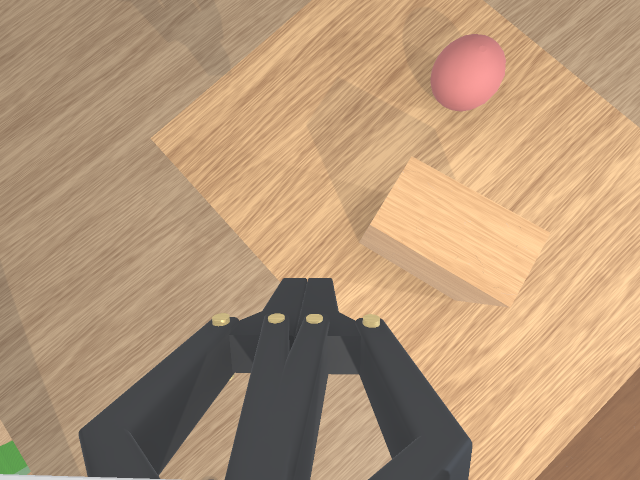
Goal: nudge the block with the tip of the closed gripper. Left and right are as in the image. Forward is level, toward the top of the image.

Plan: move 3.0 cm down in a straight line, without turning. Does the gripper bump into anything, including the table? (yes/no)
no
